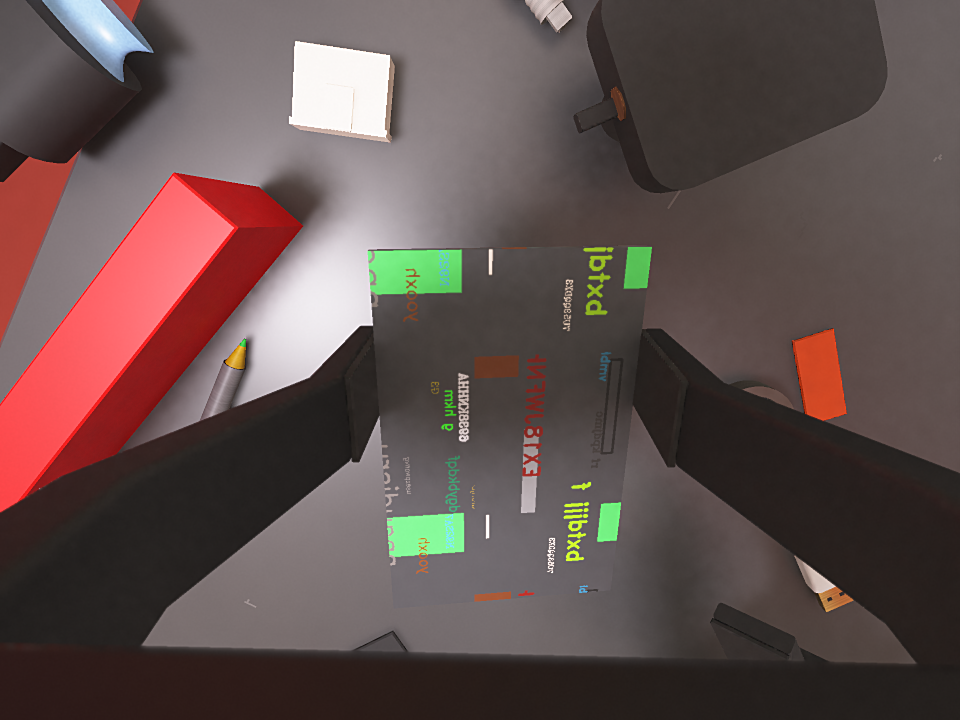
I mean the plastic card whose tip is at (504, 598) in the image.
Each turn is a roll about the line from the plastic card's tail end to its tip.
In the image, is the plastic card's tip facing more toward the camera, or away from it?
away

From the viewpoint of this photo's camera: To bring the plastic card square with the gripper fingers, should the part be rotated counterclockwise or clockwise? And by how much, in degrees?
clockwise, 7.6°
